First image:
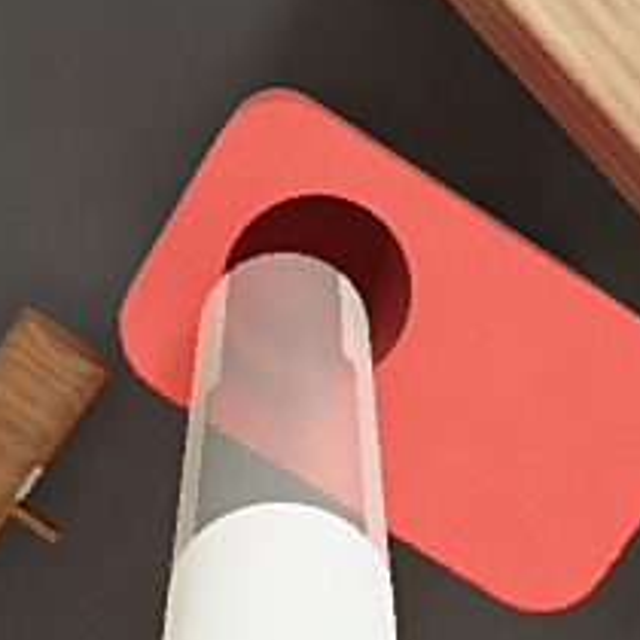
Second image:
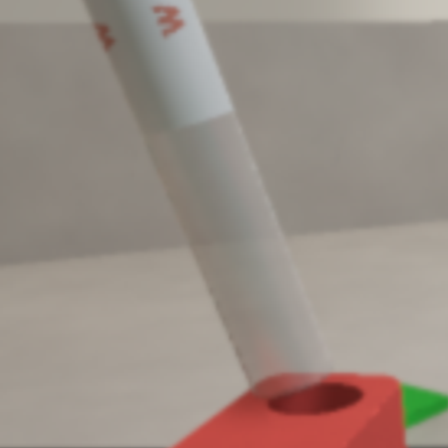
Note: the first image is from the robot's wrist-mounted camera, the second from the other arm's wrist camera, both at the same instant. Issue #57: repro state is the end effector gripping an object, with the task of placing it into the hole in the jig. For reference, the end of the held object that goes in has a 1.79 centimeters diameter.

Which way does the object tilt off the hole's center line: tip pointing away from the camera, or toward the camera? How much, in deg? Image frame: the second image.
1.1 degrees away

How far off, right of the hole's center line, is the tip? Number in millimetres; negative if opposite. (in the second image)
-4

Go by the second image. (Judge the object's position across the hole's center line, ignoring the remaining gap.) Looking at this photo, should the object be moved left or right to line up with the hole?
It should be moved right.

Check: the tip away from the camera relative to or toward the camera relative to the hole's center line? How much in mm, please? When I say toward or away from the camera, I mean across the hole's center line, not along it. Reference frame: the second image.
3 mm away

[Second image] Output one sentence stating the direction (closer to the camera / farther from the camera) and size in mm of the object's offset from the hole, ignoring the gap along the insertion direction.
The object is 3 mm farther from the camera.

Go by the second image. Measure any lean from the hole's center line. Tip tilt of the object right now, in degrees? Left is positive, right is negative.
-13.8°

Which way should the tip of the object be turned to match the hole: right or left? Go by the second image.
Left

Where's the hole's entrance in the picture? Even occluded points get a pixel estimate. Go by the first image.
[316, 292]

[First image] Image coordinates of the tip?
[283, 331]

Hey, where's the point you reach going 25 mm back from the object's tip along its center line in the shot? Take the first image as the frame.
[282, 430]

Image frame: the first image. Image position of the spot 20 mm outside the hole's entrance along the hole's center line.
[320, 317]

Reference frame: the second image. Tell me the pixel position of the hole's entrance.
[316, 398]

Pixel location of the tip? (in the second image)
[295, 382]

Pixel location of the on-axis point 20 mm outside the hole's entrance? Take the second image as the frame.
[305, 310]

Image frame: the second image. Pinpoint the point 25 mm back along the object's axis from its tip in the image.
[251, 277]

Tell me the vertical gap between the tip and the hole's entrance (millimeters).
3

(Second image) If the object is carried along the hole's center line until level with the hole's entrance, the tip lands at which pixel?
[296, 396]

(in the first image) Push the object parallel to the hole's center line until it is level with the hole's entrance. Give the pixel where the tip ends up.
[283, 326]
